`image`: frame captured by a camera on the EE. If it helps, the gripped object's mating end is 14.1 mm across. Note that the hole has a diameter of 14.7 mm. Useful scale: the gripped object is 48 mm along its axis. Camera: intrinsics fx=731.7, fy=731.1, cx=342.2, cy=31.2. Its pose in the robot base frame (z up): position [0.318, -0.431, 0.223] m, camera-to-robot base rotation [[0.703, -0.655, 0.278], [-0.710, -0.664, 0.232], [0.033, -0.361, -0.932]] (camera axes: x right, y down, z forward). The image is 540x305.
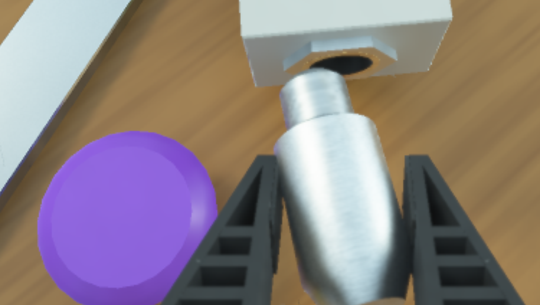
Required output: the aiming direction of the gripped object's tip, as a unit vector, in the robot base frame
[0.51, 0.83, -0.22]

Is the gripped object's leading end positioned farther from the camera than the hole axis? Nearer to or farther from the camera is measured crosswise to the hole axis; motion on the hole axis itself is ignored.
No

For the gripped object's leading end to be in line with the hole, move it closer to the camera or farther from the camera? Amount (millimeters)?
12 mm farther

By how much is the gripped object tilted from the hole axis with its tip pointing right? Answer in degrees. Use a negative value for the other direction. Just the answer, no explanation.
-7.6

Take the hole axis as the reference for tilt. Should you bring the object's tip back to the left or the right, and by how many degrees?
The right, 7.6°

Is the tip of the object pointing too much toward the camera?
No

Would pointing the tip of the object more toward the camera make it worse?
No

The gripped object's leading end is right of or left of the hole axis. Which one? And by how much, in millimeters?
7 mm left

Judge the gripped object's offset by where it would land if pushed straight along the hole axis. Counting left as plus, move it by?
-7 mm

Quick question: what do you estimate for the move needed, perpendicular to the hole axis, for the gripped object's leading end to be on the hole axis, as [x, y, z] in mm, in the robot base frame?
[5.8, -4.7, -11.4]

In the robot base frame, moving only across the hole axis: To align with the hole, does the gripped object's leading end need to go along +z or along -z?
-z
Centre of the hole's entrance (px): (340, 66)
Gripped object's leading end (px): (310, 81)
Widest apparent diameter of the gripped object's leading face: 47 px
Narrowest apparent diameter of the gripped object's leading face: 23 px
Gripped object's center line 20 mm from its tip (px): (332, 167)
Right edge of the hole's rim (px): (372, 62)
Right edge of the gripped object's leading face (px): (333, 75)
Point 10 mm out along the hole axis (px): (345, 108)
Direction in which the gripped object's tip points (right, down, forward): [-0.23, -0.81, 0.54]
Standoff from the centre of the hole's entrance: 6 mm
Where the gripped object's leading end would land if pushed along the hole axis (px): (307, 52)
